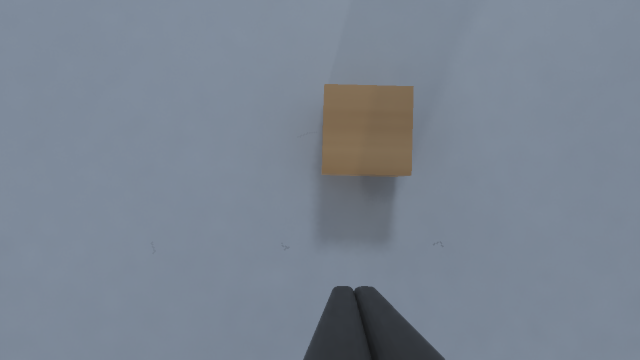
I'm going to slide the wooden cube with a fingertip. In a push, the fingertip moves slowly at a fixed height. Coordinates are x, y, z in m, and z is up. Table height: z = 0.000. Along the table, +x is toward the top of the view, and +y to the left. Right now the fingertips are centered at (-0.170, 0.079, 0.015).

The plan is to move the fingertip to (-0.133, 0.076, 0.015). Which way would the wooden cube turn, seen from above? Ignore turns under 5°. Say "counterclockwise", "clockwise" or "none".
none

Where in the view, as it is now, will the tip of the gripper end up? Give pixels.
(362, 164)
